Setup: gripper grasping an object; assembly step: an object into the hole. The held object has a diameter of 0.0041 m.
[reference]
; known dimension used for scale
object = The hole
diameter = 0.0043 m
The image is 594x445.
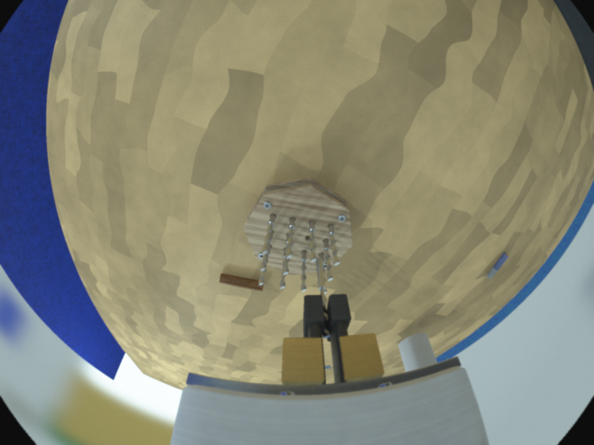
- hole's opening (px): [307, 238]
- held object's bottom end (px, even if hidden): [318, 259]
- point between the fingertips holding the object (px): [323, 307]
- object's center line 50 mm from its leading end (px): [326, 329]
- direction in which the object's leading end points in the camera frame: [0.00, -0.51, 0.86]
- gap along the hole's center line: 34.5 mm
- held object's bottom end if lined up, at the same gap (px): [308, 269]
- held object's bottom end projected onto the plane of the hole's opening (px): [316, 228]
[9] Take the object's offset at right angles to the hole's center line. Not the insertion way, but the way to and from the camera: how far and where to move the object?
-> 8.8 mm farther from the camera
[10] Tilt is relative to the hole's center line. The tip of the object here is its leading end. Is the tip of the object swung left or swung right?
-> It's swung left.
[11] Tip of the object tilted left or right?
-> Left
